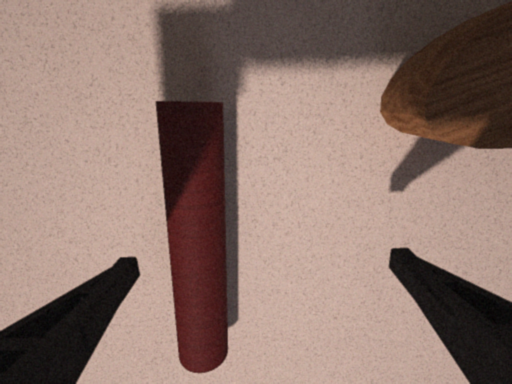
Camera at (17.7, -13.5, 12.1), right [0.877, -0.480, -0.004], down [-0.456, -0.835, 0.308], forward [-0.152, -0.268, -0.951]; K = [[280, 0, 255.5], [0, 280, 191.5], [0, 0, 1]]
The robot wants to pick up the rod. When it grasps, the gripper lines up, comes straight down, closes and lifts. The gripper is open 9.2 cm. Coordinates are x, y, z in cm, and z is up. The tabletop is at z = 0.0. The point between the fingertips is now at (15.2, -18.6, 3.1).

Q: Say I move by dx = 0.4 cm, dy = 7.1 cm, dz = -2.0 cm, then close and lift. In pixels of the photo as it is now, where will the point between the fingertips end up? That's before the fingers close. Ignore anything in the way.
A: (180, 79)

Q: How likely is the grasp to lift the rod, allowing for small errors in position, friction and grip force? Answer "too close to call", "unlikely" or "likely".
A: unlikely
